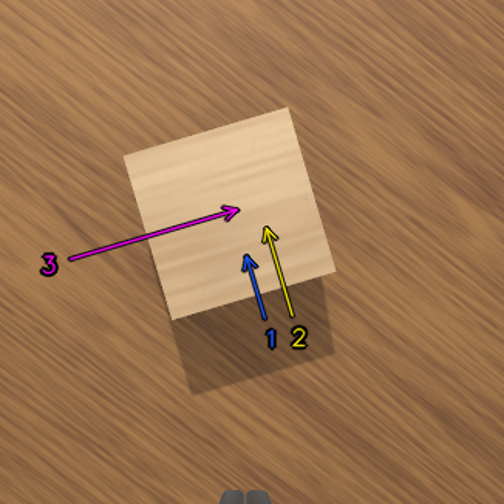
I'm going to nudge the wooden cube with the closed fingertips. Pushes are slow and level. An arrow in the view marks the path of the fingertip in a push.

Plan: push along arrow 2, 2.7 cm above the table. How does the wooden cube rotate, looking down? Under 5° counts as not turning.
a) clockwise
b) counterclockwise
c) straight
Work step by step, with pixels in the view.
The push goes from (292, 316) to (266, 228).
In the view, it goes mostly up.
The center of mass is at (231, 210).
The push's line passes right of the center of mass.
Pushing up, right of the center of mass, turns it counterclockwise.
Answer: b
